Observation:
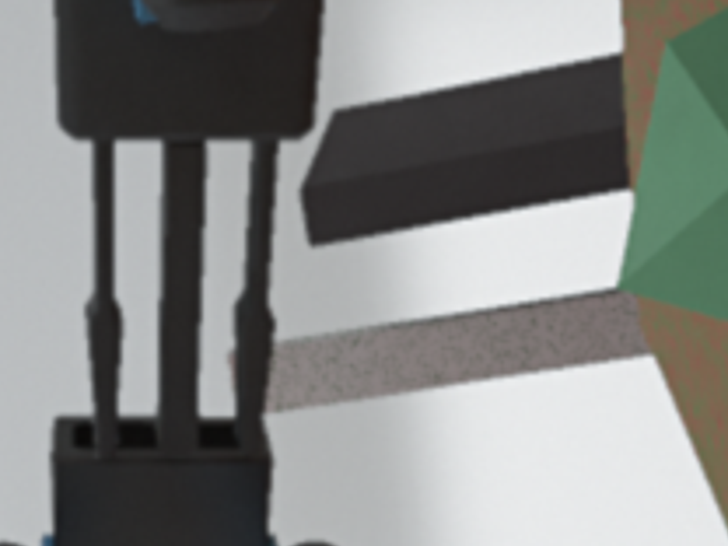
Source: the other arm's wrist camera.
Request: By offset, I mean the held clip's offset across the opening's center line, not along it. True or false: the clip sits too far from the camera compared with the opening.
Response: False
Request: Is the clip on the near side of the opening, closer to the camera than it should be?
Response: Yes
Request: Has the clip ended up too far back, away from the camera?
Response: No
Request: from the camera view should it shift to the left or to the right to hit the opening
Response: to the left
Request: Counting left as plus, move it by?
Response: 1 mm
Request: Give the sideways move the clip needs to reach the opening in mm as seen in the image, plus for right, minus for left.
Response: -1 mm
